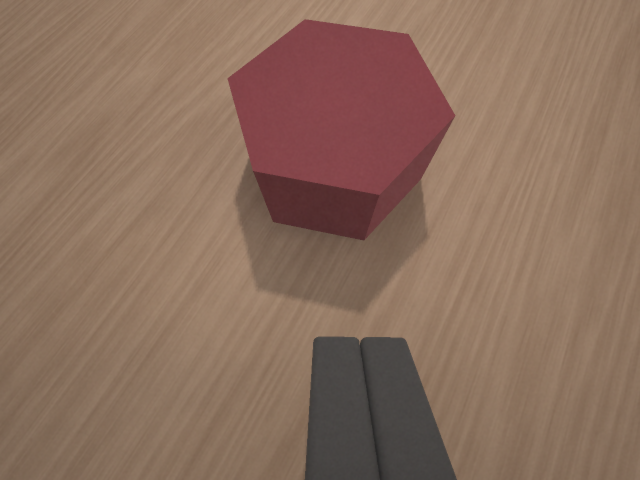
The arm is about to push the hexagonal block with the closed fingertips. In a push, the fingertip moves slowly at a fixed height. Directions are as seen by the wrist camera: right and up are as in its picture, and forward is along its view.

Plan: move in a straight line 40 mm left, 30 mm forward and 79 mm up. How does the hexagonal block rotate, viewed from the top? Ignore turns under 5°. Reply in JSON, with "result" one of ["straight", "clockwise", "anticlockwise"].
{"result": "clockwise"}
